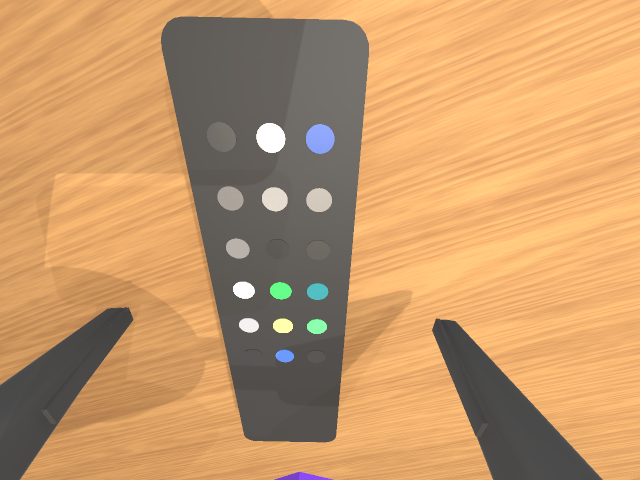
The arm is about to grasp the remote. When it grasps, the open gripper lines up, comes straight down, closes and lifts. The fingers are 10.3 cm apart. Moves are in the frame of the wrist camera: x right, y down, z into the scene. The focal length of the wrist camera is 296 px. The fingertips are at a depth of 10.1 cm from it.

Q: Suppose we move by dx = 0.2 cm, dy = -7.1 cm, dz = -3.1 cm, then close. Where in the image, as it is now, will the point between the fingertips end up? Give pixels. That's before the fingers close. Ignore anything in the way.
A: [275, 54]

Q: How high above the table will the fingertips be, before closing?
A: 1.0 cm

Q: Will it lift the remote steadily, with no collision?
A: Yes

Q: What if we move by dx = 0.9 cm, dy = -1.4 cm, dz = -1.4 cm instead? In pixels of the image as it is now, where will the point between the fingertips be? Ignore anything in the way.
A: [307, 285]
